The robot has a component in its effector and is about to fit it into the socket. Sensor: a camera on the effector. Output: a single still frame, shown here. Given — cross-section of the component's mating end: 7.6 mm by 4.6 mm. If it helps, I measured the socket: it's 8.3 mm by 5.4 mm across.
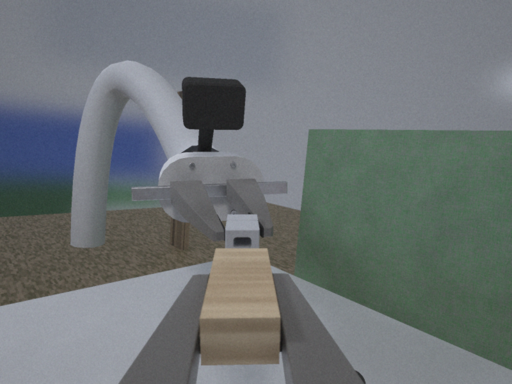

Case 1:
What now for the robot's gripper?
It's lined up and straight, so slide it straight in.
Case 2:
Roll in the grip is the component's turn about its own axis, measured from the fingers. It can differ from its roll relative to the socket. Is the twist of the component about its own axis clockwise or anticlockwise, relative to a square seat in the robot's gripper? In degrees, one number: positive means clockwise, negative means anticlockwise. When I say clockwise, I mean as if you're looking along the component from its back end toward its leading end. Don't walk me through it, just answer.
0
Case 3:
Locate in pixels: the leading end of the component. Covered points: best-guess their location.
(241, 251)
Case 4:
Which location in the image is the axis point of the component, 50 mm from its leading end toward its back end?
(240, 322)
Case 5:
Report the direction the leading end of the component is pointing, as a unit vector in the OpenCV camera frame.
[-0.04, -0.20, 0.98]
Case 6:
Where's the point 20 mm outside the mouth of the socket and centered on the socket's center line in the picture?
(242, 260)
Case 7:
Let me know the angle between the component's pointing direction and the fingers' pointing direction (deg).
7 degrees
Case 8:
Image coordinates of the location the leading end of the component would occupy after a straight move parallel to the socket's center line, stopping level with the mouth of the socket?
(241, 242)
